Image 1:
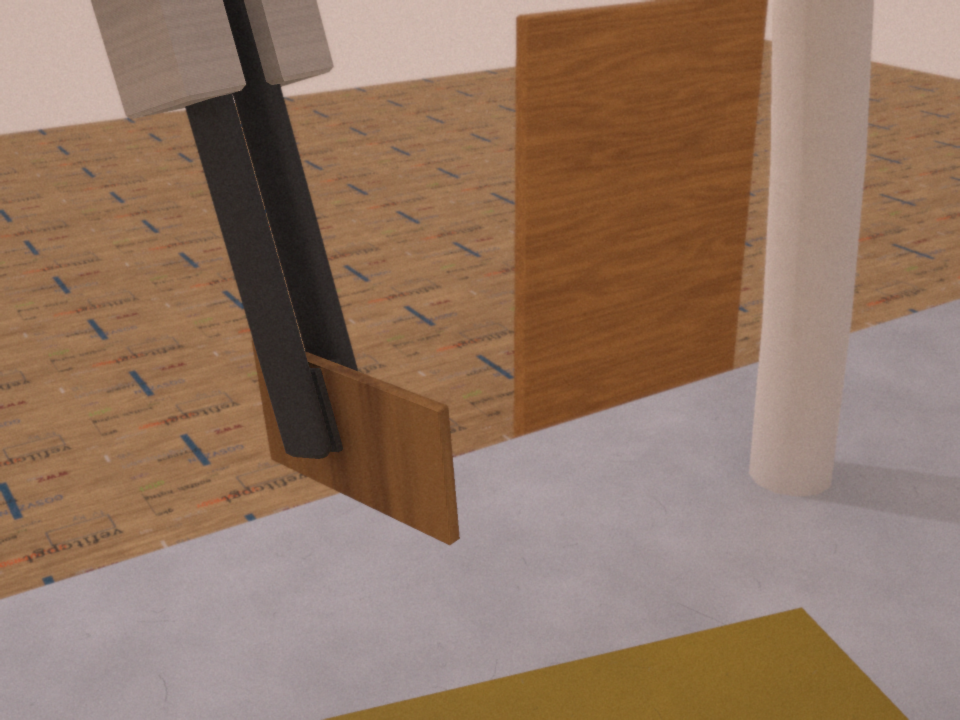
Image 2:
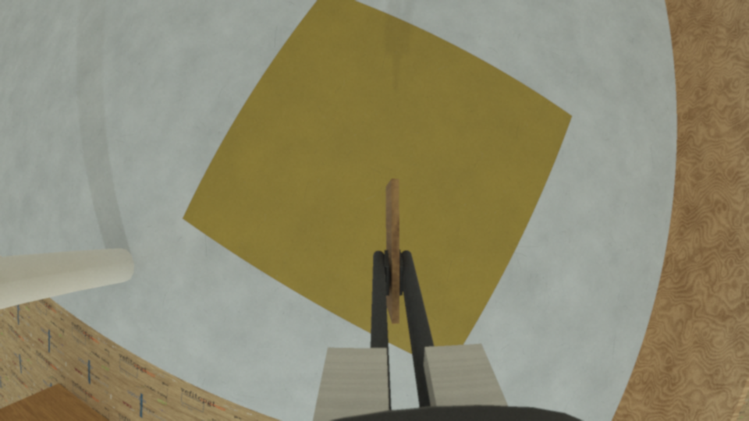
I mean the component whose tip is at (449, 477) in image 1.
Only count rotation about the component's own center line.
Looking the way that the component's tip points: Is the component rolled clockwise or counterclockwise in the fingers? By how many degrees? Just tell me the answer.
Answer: clockwise, 3°
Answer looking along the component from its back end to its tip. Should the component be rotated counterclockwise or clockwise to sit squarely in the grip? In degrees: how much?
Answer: counterclockwise, 3°
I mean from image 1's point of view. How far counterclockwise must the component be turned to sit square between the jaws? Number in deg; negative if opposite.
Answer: -3
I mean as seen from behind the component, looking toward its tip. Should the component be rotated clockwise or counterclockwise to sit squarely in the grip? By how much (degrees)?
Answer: counterclockwise, 3°
